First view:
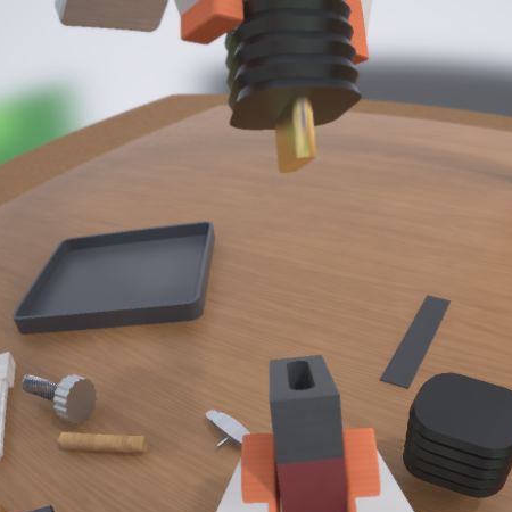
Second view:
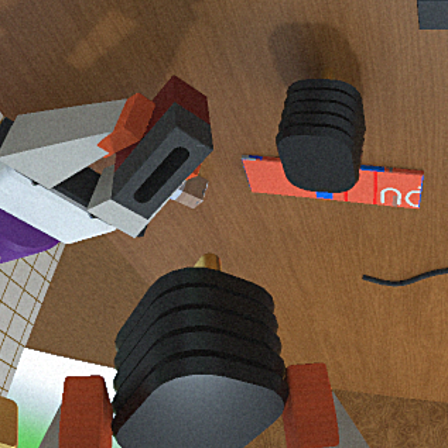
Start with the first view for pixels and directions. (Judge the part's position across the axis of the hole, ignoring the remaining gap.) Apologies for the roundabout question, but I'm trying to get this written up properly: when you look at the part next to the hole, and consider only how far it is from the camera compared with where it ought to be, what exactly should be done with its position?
Move it closer to the camera
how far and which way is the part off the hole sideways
4.0 mm right
